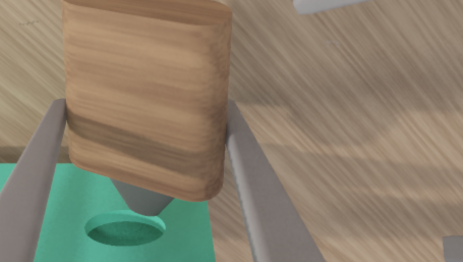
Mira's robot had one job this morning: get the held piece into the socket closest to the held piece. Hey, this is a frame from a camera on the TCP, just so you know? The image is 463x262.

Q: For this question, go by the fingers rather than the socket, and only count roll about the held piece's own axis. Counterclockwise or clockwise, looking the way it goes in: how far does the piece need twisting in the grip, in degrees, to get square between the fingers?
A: counterclockwise, 22.9 degrees
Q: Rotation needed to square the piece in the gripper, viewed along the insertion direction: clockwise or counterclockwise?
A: Counterclockwise
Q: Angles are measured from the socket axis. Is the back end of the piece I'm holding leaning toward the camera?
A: No.
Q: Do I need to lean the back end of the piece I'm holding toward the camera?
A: Yes.
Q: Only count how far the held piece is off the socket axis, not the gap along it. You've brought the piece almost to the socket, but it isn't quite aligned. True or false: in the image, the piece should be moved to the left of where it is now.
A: True
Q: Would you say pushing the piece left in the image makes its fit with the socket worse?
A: No
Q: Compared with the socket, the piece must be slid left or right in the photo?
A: Left
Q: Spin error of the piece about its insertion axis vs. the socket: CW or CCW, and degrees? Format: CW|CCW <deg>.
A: CW 22.9
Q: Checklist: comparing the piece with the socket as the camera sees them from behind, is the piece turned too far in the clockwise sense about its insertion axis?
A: Yes
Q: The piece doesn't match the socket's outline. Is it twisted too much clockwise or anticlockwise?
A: clockwise
